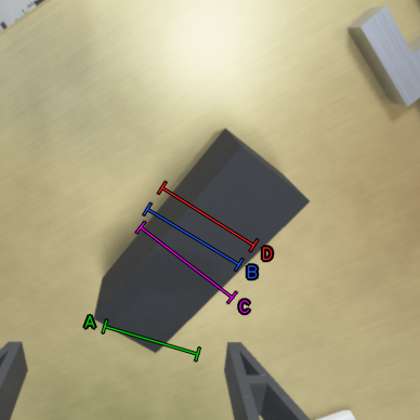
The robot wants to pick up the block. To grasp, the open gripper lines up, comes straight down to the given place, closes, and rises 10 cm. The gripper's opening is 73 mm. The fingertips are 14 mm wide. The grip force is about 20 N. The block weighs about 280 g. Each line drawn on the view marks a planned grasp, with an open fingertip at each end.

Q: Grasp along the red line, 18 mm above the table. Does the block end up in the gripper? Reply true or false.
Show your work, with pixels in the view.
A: Open fingertips: [162, 187] and [253, 245]
Way in: clear.
The fingers overlap it by 27 mm from their tips.
Width at the pads: 50 mm
Once gripped, the pads press on it head-on.
Weight: about 280 g
Center of mass: [188, 246], 22 mm horizontally from the middle of where it's gripped
The pads can hold that.
Answer: true
